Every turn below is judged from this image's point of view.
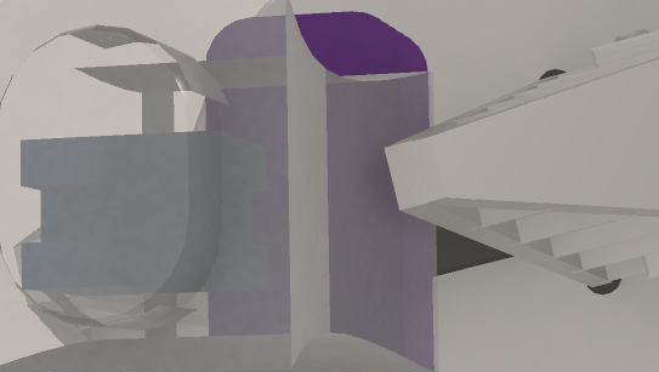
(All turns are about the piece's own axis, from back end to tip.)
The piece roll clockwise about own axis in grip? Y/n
yes
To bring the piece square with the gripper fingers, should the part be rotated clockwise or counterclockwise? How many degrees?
counterclockwise, 12°
